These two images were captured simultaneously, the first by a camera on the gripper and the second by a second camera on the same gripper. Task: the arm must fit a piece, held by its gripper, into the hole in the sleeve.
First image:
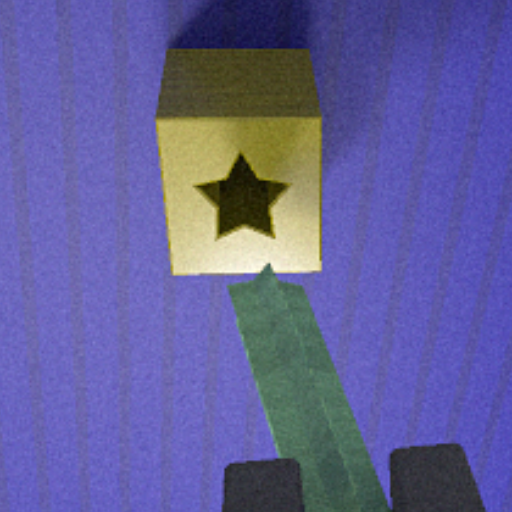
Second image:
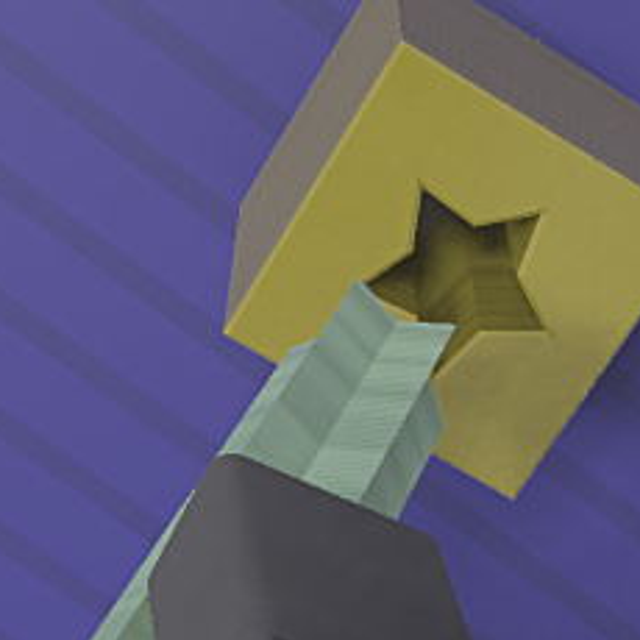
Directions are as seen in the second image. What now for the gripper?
Swing the piece's back end 14.7 degrees right and 2.6 degrees closer to the camera, pivoting on its tip. Roll it 9.3 degrees counterclockwise, as seen from its back end. Move the piece 6.7 mm right and 1.8 mm farther from the camera. Then slide it straight in.
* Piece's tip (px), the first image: [263, 295]
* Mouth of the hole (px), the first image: [243, 200]
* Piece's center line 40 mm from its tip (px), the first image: [326, 475]
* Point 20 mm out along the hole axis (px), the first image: [244, 252]
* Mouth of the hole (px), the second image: [460, 282]
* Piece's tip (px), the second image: [378, 363]
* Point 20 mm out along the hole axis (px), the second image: [472, 365]
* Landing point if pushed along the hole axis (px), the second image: [374, 270]
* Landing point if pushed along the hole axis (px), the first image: [260, 234]
